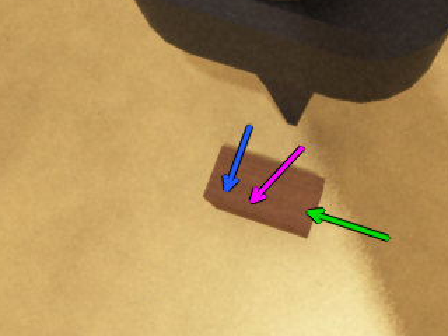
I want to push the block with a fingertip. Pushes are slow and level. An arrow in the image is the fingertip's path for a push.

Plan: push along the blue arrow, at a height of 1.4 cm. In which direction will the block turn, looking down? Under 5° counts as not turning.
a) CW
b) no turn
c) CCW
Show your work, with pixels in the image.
The push goes from (249, 127) to (226, 189).
In the image, it goes mostly down.
The center of mass is at (266, 194).
The push's line passes left of the center of mass.
Pushing down, left of the center of mass, turns it counterclockwise.
Answer: c
